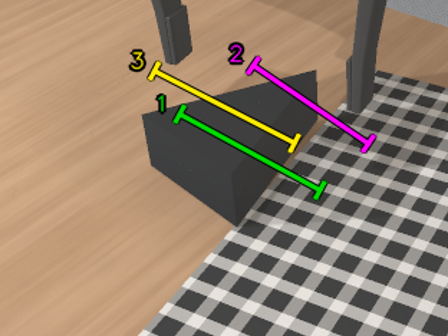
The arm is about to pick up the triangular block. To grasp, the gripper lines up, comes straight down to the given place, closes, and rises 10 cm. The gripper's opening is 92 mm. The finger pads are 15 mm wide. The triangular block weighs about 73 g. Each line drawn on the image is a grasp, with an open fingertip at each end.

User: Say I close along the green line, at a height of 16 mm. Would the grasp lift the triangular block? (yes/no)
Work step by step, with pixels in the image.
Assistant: Open fingertips: (179, 114) and (320, 190)
Way in: clear.
The fingers overlap it by 15 mm from their tips.
Width at the pads: 48 mm
Once gripped, the pads press on it about 20° from head-on.
Weight: about 73 g
Center of mass: (234, 142), 2 mm horizontally from the middle of where it's gripped
The pads can hold that.
Answer: yes
